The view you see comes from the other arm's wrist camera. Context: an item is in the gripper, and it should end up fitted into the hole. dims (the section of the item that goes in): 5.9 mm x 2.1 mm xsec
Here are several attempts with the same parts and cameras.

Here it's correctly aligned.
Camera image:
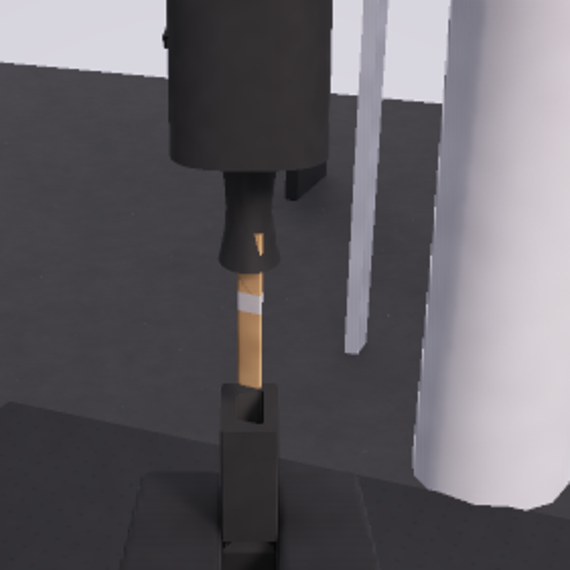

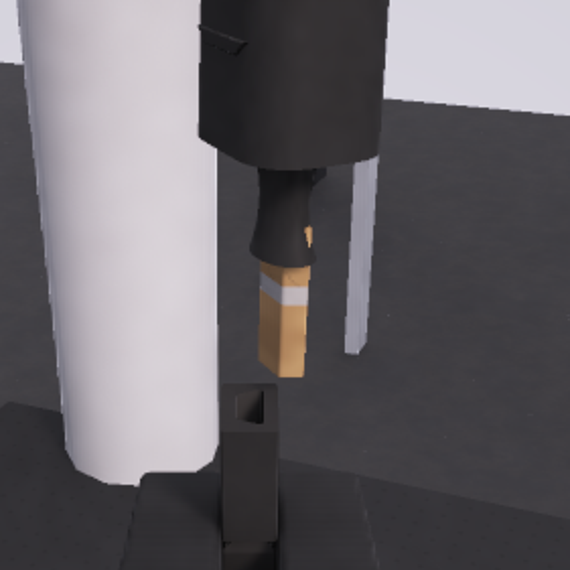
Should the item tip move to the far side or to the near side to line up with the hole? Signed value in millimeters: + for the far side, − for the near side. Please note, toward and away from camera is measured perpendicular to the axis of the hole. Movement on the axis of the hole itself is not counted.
-2.6
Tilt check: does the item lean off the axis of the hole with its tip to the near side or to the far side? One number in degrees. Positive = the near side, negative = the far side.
0
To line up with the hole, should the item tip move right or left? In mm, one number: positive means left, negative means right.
+2.5

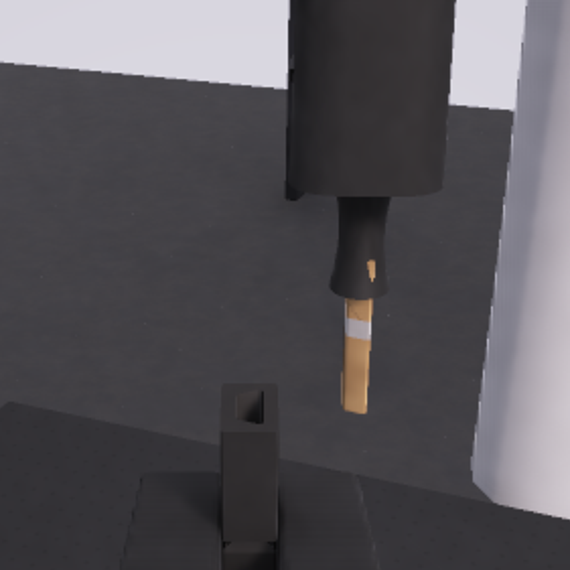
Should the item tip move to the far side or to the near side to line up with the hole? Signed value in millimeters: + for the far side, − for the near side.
-1.0
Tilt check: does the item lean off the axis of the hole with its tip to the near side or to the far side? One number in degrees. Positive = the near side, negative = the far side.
+4
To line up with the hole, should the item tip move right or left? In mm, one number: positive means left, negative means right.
+9.3

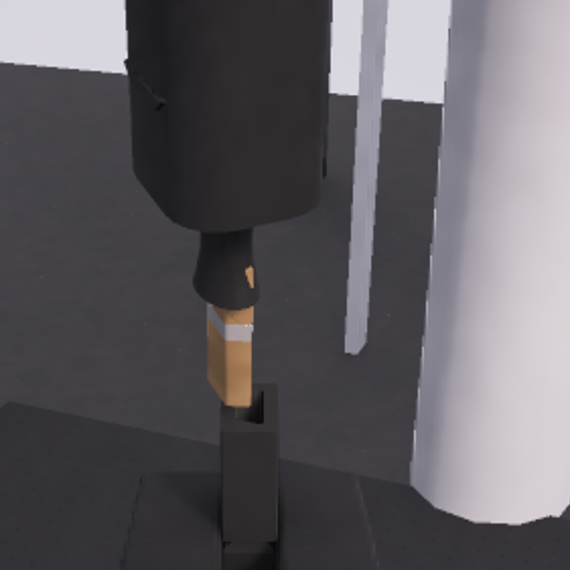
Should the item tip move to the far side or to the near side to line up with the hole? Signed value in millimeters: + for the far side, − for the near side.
+1.0
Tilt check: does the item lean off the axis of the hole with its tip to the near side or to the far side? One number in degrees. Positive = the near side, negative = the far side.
-10
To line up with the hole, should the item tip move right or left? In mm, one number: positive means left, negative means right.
-2.0

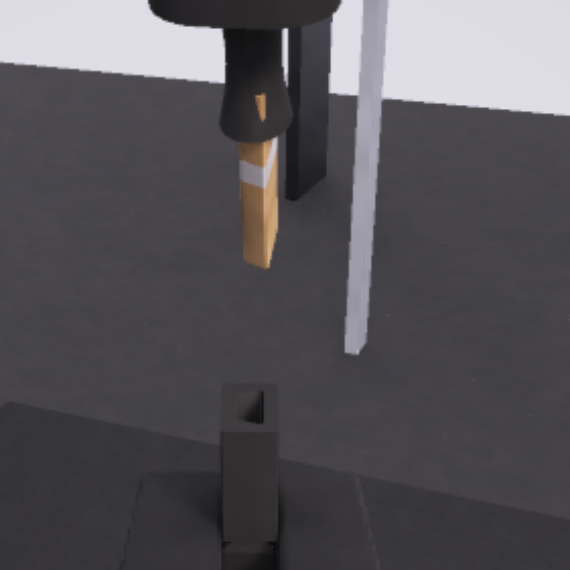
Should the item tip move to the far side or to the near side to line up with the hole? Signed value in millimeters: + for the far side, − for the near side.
+4.6
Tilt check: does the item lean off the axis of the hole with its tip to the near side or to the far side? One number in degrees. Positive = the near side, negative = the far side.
-13
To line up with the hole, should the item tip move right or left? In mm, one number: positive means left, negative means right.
+0.9

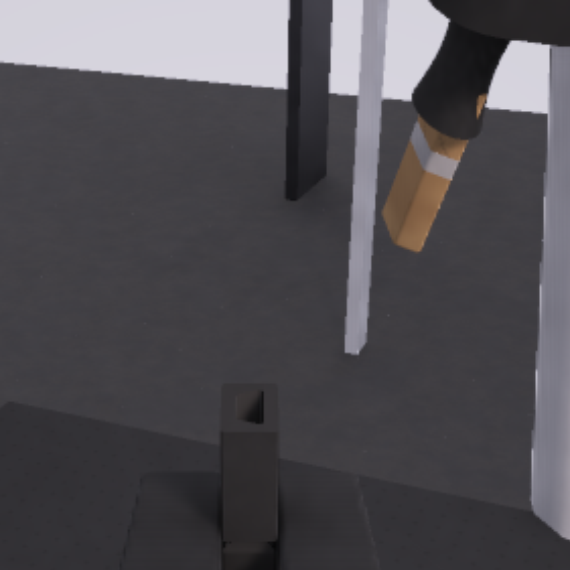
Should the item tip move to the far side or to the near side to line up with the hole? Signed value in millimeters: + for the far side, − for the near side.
+0.5
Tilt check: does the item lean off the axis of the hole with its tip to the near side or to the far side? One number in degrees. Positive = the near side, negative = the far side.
-16
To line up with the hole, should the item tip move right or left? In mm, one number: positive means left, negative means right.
+12.1

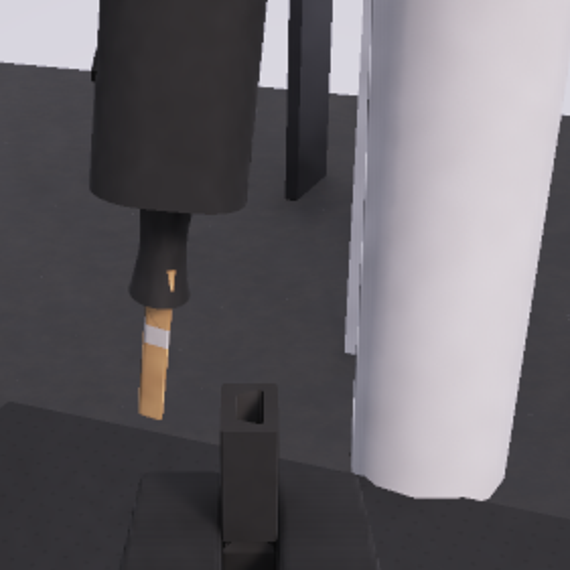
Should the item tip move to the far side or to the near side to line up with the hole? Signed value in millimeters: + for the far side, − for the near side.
+0.4
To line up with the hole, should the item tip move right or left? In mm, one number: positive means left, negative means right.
-8.9
